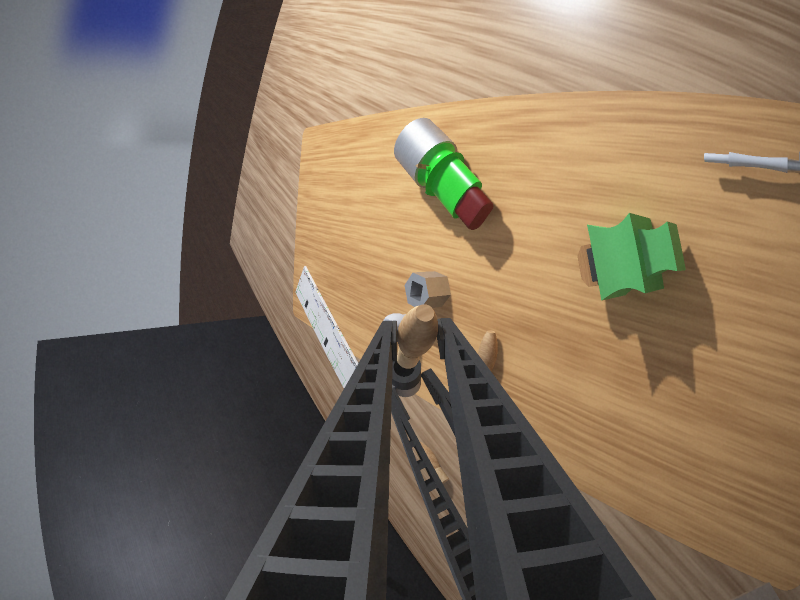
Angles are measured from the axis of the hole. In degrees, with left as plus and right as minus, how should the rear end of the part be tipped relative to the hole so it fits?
+8°
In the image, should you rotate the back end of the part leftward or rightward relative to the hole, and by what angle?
Leftward, 8°
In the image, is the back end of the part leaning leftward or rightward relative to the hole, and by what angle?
Rightward, 8°
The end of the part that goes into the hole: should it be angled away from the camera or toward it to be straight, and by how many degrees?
Toward the camera, 3°
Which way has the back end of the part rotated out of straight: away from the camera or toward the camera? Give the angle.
Toward the camera, 3°
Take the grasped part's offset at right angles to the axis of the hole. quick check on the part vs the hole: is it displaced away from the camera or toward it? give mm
toward the camera, 3 mm
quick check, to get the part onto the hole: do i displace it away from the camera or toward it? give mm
away from the camera, 3 mm
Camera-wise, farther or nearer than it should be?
Nearer
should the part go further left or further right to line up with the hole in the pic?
further left
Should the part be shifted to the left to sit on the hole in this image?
Yes
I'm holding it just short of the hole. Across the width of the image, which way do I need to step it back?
To the left.
